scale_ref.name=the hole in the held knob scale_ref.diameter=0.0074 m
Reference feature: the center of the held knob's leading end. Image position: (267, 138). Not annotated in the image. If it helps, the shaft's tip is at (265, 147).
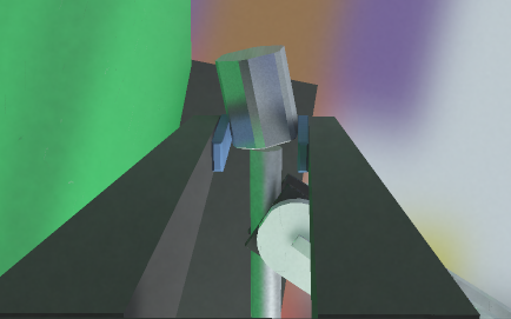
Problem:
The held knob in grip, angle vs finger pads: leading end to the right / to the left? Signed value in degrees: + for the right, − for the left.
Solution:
11
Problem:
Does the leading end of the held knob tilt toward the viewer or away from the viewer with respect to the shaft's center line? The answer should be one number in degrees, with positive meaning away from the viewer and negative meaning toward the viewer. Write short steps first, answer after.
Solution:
If it were straight, the held knob would be seen about 77° from end-on
It's seen about 74° from end-on
Its tail end leans 77 - 74 = 3° toward the viewer, so its leading end points away from the viewer
Answer: 3
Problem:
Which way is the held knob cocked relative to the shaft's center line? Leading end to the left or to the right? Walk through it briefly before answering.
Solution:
Leading end at (267, 138)
10 mm back along its center line: (258, 94)
If it were straight, that would be at (267, 93)
The difference has a component of 8.9 px to the left
At about 4.67 px/mm, that's 8.9 / 4.67 = 1.9 mm
Its tail end leans asin(1.9 / 10) = 11° that way, so its leading end points to the right
Answer: right
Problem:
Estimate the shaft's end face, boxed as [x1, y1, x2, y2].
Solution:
[250, 144, 281, 151]
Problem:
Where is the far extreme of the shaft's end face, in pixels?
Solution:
(265, 144)
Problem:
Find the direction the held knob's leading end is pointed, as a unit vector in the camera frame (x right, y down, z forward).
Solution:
[0.17, 0.94, 0.30]
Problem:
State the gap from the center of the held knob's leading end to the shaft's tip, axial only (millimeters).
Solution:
3.0 mm
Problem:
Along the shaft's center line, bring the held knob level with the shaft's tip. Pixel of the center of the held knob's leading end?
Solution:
(267, 152)
